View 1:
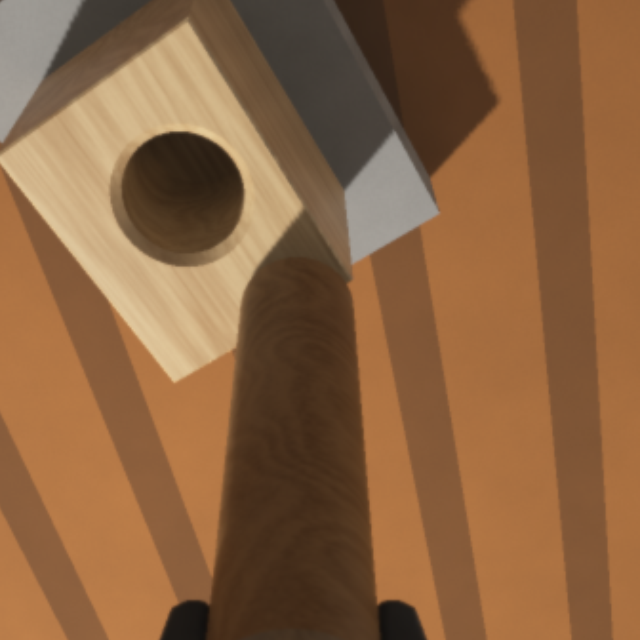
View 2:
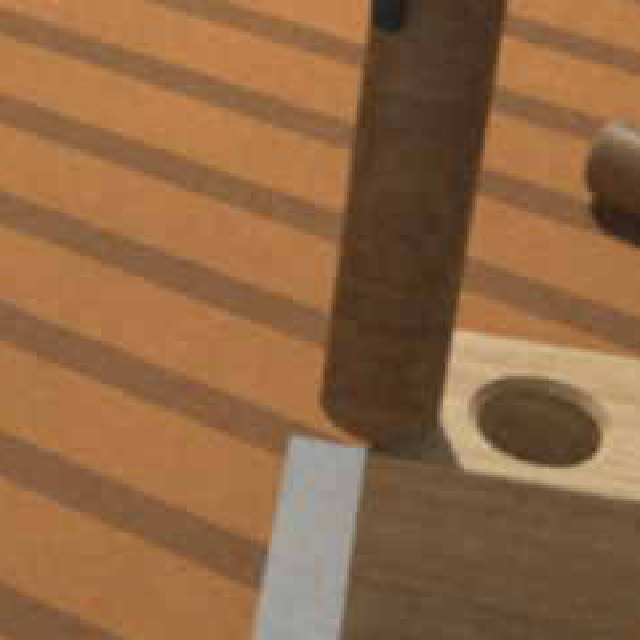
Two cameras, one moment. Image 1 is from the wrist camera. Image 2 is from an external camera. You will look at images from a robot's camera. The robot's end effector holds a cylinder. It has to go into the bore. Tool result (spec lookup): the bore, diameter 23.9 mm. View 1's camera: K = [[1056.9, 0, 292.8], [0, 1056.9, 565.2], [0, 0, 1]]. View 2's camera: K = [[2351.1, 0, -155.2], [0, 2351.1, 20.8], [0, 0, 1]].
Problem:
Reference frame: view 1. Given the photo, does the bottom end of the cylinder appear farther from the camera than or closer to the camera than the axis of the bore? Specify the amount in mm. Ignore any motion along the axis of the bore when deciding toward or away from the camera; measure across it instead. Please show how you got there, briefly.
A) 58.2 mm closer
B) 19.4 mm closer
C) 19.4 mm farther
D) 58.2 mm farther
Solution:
View 1: tip at (297, 306), bore at (182, 198)
View 2: tip at (378, 413), bore at (541, 420)
Let g be the gap along the axis, d the offset away from view 1's camera, and s the offset to the right in view 1
s ≈ 24.6 mm
In view 1 it looks 14.6 mm out along the axis: 0.37 g + 0.92 d - 0.14 s = 14.6
In view 2 it looks -5.6 mm out along the axis: 0.79 g + 0.34 d - 0.51 s = -5.6
Solving: g = 0.4 mm, d = 19.4 mm
Answer: C
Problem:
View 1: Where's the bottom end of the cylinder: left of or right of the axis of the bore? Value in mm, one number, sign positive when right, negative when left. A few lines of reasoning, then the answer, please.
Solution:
Tip at (297, 306), bore at (182, 198)
Gap along the axis ≈ 0.2 mm
Pushed straight in, it lands at (297, 306)
Its miss has a component of 123.8 px right
Scale that way ≈ 5.03 px/mm
Offset = 123.8 / 5.03 = 24.6 mm
Answer: 24.6
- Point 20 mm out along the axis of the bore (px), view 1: (173, 240)
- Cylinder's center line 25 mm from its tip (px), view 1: (296, 367)
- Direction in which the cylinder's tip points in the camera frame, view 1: [0.01, -0.64, 0.77]
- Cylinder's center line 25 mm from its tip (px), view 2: (393, 310)
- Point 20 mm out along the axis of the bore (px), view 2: (556, 338)
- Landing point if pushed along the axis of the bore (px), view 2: (378, 414)
